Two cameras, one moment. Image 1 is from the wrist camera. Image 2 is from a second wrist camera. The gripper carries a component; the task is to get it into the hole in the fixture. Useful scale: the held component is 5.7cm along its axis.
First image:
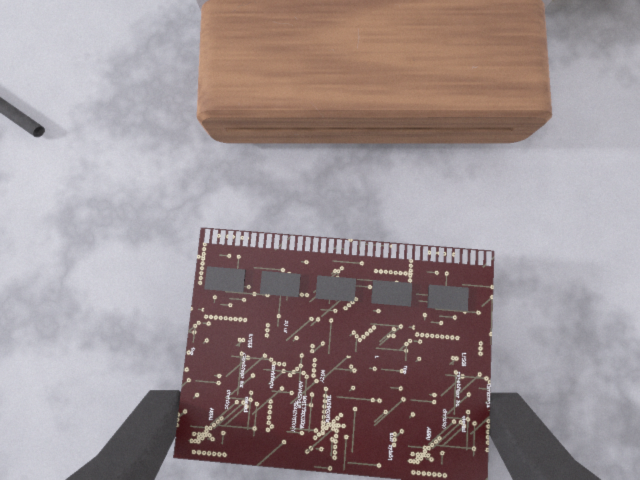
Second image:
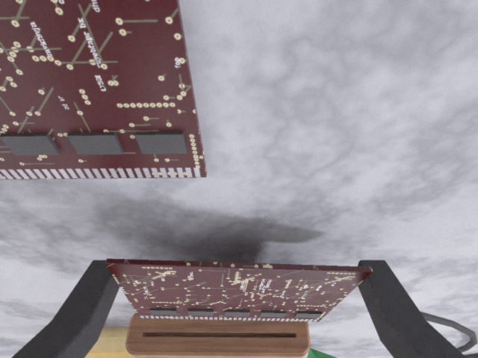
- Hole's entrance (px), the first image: x=368, y=129
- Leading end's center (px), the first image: x=346, y=239
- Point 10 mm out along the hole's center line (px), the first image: x=369, y=165
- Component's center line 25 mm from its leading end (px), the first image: x=338, y=337
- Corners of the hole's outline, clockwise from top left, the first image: x=229, y=127, x=509, y=127, x=506, y=130, x=231, y=130
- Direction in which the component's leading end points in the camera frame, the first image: [0.08, -0.99, 0.13]
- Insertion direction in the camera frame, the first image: [0.00, -0.99, 0.13]
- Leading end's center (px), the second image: x=230, y=318
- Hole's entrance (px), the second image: x=219, y=334
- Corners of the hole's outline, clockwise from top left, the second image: x=145, y=331, x=293, y=332, x=294, y=337, x=144, y=336
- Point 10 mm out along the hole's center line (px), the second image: x=218, y=329
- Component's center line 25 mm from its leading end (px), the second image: x=234, y=299
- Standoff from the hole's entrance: 29 mm
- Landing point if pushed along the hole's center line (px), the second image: x=232, y=333
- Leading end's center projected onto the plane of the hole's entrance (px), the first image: x=345, y=130
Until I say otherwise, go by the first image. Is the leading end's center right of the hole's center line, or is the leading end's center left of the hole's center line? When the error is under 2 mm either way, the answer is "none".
Left
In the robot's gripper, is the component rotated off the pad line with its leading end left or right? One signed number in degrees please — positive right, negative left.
+4.5
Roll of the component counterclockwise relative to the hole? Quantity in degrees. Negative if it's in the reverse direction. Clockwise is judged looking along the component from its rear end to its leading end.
+0.3
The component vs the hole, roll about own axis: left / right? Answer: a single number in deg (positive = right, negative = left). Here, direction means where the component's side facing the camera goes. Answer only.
-0.3
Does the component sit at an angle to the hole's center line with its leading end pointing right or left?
Right
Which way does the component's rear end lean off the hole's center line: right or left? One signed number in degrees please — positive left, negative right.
+4.5
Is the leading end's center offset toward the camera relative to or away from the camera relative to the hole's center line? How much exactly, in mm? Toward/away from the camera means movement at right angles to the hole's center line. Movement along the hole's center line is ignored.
0 mm
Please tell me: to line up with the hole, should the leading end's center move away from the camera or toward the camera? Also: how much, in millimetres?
0 mm
